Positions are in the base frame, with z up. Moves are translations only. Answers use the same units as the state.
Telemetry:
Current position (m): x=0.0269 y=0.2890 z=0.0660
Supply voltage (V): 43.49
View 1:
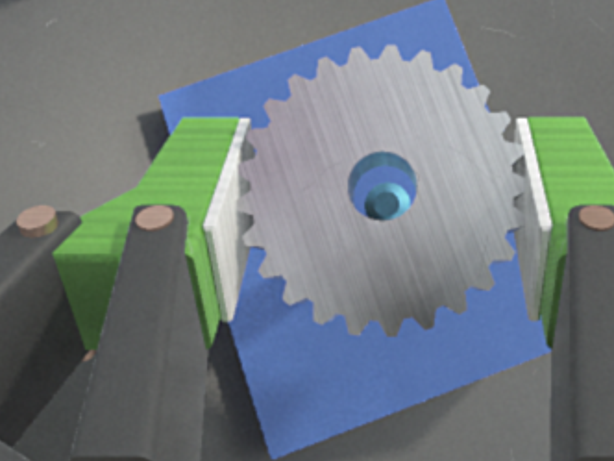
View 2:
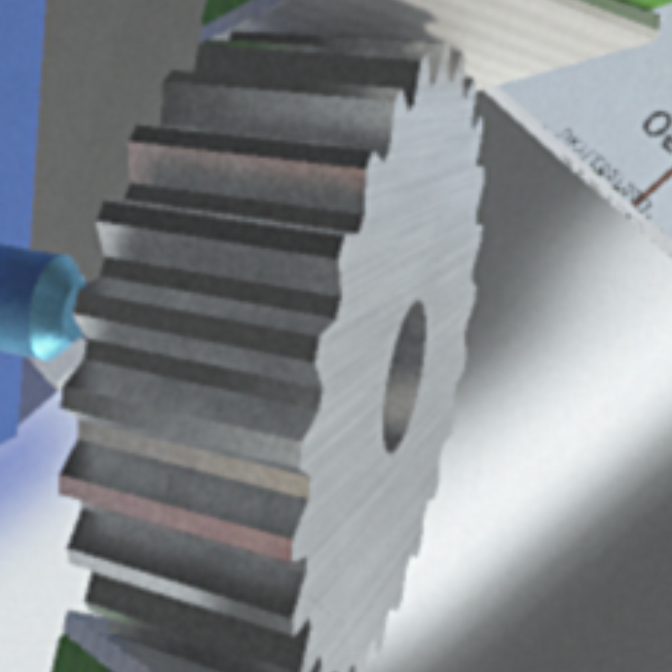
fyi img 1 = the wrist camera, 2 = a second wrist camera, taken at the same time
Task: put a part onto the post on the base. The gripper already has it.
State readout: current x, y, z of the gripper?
x=0.0269 y=0.2890 z=0.0660
